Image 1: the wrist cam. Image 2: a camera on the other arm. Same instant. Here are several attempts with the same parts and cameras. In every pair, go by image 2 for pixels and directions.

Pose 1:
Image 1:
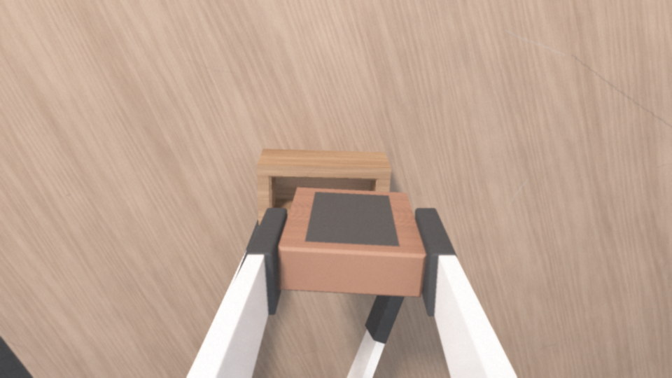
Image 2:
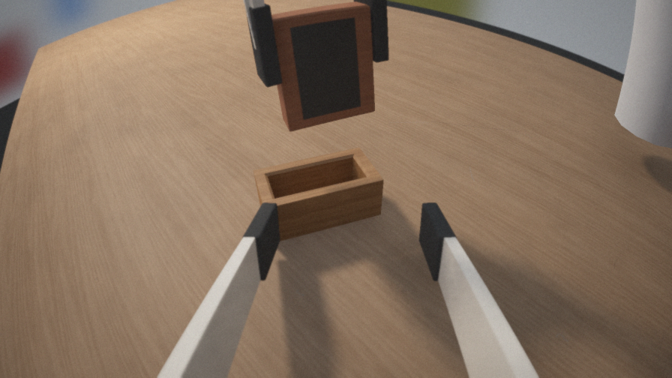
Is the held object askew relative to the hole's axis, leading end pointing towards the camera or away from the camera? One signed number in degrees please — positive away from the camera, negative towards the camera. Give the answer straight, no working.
-1
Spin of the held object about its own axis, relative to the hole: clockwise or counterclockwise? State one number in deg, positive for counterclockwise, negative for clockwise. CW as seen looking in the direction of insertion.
0
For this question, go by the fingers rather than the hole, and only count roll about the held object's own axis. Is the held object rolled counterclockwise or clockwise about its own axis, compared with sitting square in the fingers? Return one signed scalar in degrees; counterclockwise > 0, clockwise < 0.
-3
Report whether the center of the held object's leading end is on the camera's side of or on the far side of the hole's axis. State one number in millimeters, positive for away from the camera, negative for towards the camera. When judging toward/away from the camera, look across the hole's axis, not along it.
12.1
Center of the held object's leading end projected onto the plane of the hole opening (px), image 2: (330, 161)

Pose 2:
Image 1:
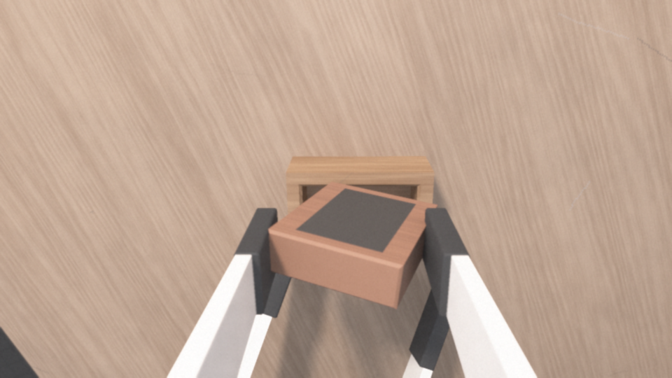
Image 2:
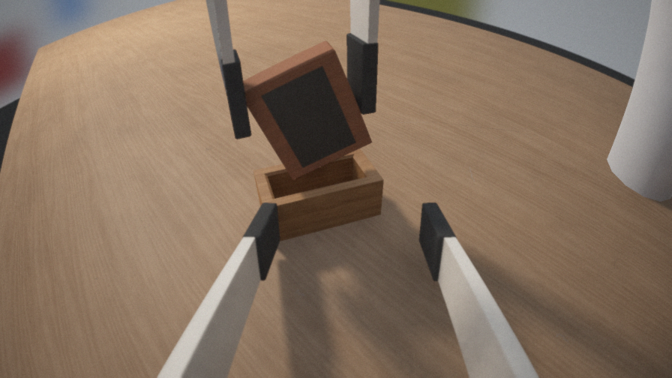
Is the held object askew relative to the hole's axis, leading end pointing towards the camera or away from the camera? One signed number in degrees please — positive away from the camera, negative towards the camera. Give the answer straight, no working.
5
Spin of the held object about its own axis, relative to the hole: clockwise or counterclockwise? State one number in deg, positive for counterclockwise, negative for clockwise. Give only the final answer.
-6
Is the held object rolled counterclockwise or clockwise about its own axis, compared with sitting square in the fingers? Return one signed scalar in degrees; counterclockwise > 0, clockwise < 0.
-6
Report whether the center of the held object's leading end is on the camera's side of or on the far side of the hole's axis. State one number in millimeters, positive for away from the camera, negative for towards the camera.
5.8
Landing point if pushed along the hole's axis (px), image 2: (330, 167)

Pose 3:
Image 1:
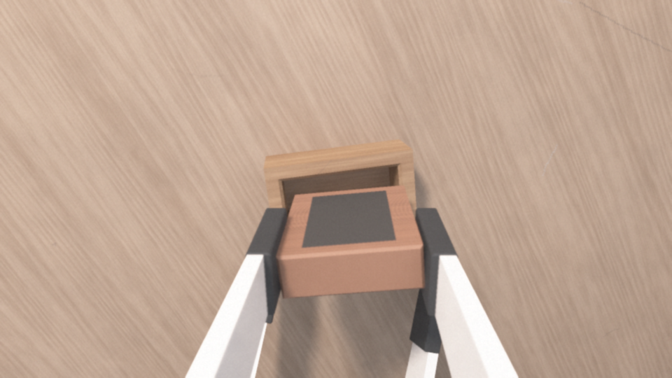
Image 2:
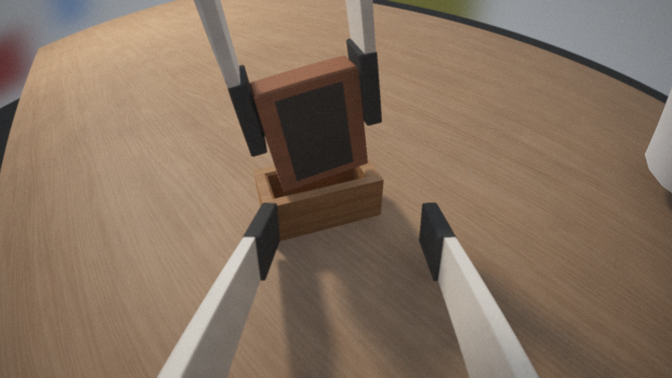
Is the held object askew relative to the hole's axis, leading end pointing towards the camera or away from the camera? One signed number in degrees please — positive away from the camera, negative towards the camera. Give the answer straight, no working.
5
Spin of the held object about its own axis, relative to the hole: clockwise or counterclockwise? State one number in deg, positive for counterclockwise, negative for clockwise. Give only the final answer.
0
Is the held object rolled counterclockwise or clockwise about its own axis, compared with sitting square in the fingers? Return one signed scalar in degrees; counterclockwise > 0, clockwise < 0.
5
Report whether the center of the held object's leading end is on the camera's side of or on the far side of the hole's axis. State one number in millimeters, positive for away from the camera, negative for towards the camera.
-2.4
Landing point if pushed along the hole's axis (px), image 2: (322, 177)

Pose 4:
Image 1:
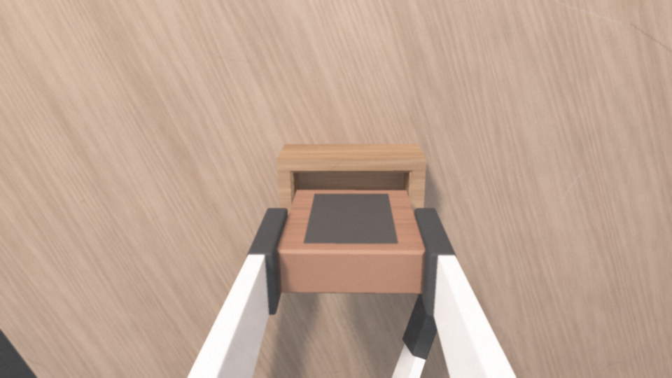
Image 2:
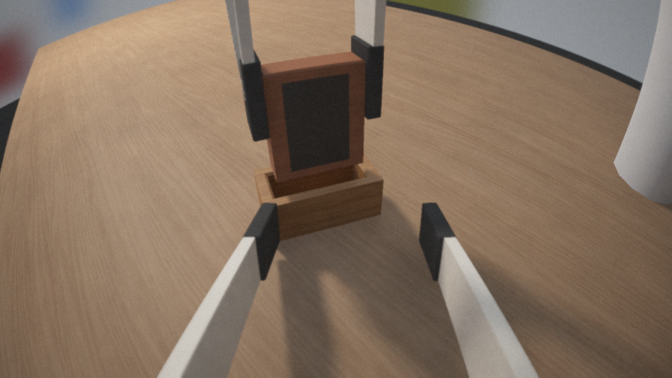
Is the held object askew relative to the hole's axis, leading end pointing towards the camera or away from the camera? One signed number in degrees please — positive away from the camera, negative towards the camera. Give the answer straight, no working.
0
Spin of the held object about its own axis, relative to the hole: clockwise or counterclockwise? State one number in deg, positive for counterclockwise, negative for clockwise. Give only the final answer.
0
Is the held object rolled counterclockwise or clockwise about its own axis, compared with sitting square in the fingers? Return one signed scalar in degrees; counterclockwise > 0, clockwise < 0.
0
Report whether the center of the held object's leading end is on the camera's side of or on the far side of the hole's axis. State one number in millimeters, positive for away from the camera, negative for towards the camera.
-2.0
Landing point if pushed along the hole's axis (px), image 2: (317, 177)

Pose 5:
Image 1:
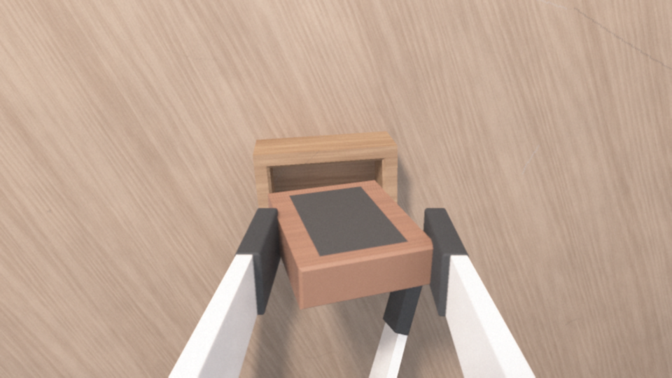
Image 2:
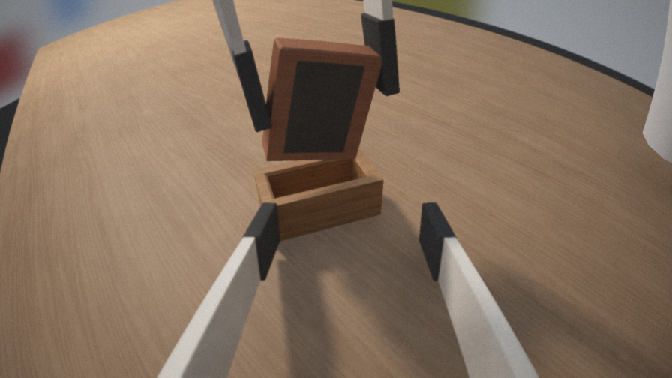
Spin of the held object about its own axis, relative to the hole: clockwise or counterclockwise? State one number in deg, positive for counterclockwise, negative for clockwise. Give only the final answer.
-2
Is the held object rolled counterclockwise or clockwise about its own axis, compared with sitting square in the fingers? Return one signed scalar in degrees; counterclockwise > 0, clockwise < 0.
-1
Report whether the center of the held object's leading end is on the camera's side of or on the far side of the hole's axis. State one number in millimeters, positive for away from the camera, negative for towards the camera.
-1.8
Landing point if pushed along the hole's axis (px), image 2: (310, 177)

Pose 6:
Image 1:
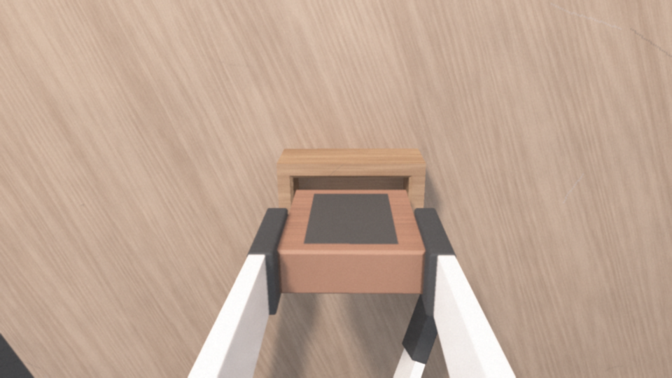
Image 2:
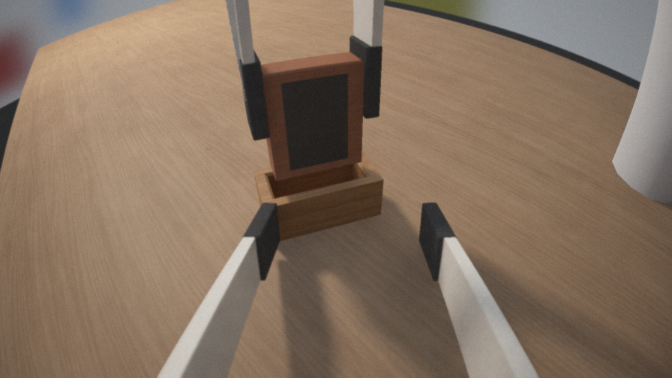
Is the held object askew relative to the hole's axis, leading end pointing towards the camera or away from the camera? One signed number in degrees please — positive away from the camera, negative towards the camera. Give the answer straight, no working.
0
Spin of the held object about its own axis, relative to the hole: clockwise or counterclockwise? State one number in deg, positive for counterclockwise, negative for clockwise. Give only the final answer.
0
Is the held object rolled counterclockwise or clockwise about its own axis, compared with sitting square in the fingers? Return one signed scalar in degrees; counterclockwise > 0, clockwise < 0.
0
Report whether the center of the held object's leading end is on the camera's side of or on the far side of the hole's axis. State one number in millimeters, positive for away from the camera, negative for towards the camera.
0.0
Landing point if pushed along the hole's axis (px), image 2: (316, 174)
